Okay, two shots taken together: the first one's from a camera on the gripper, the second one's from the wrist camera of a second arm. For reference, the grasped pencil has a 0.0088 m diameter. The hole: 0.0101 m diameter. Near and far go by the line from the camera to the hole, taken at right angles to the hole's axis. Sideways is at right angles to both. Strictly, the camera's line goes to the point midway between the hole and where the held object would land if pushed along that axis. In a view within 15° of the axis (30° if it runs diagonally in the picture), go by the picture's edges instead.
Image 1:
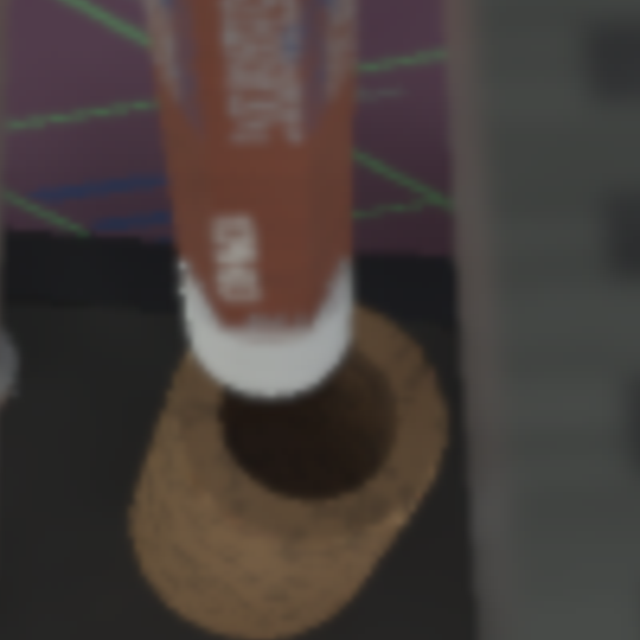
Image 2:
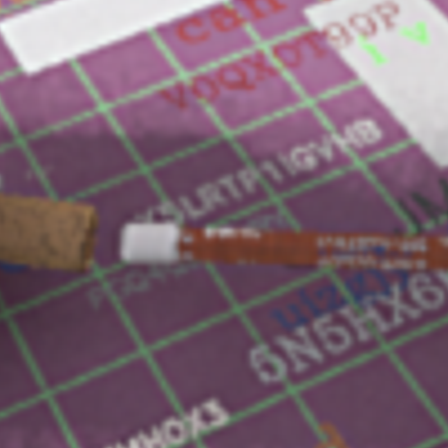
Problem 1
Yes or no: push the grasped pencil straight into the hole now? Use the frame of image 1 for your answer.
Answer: No. Tilt the grasped pencil's back end 6 deg right and 3 deg to the far side, pivoting on its leading end. Shift the grasped pencil 4 mm right and 2 mm to the near side. Then guide it straight in.
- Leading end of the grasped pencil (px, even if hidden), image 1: (269, 325)
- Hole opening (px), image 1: (308, 417)
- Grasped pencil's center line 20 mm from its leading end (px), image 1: (263, 220)
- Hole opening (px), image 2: (90, 239)
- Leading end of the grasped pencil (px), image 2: (124, 242)
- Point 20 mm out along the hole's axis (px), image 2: (176, 251)
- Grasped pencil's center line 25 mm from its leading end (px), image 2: (232, 246)
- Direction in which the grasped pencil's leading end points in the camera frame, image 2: [-0.99, -0.03, 0.12]
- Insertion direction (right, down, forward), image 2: [-0.97, -0.13, 0.19]
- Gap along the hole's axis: 7 mm
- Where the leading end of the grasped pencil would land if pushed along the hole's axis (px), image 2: (94, 238)
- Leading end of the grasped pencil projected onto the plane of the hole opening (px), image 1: (256, 356)
